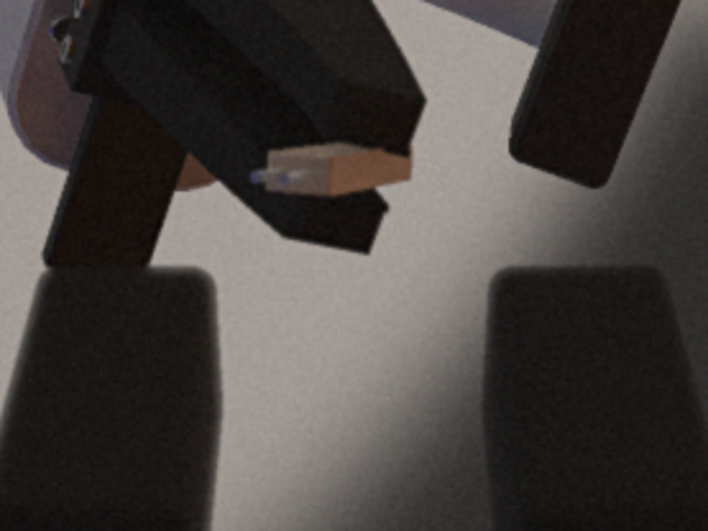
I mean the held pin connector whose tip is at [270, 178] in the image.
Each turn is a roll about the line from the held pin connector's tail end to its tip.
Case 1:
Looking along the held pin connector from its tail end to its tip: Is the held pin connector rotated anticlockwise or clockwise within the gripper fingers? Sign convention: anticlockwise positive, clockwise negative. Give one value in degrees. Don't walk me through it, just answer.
-21

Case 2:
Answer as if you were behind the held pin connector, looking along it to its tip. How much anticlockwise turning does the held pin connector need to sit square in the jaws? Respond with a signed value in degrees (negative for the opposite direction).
21

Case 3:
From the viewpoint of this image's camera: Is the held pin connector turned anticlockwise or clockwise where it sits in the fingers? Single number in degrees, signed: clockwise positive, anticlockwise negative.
-21

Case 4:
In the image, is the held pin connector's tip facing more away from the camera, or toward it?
Toward
